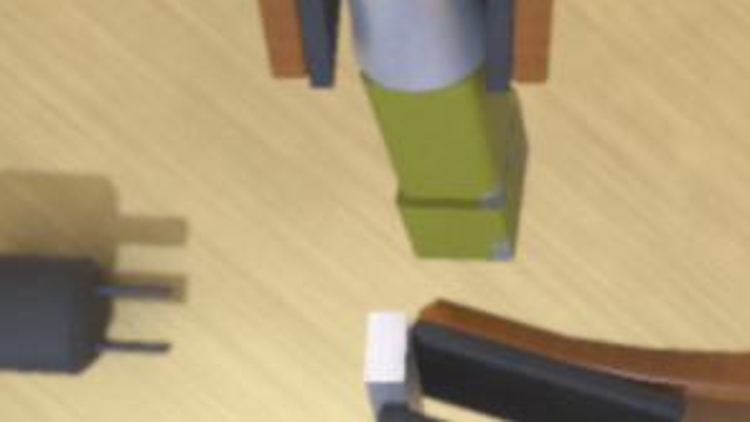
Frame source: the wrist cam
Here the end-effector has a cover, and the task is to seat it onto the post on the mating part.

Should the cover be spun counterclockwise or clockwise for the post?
Counterclockwise
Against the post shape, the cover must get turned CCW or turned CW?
CCW
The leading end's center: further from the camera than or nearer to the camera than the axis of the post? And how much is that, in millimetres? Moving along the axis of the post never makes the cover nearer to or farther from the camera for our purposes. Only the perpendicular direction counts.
Further, 17.0 mm
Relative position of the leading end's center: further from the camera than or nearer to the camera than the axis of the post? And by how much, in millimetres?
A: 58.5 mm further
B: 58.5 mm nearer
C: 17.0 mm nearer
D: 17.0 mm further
D
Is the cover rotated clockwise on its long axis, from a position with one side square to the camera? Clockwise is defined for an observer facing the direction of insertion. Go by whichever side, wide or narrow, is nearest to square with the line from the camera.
Yes
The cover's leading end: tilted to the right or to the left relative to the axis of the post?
Right
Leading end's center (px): (472, 200)
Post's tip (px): (386, 346)
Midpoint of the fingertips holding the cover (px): (413, 28)
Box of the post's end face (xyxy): [364, 312, 406, 381]
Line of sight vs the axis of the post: 28 degrees
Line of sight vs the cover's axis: 33 degrees
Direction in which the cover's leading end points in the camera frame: [0.15, 0.44, 0.88]
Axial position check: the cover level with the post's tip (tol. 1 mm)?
Yes
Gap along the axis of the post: 0.9 mm
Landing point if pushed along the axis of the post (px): (473, 205)
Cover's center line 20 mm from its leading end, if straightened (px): (463, 97)
